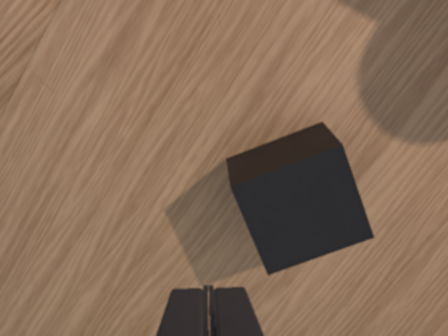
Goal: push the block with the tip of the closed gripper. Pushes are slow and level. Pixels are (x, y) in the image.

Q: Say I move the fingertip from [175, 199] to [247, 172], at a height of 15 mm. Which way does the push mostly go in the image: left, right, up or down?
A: right

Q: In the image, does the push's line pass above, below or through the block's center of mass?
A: Above it

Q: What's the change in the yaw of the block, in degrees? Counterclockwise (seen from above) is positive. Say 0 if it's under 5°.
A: -22
